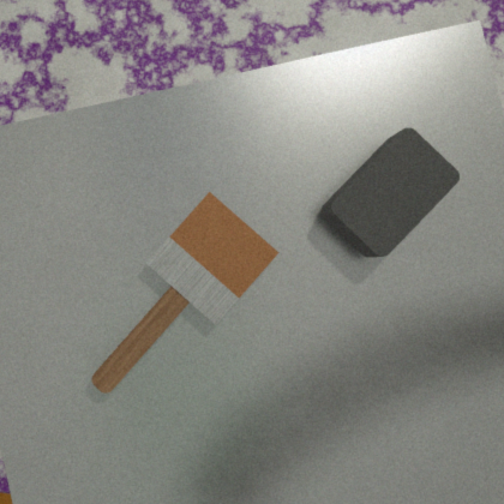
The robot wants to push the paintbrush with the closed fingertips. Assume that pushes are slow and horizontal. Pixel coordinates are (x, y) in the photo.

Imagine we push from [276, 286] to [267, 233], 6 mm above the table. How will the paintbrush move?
It slides, and turns counterclockwise by about 15° (seen from above).
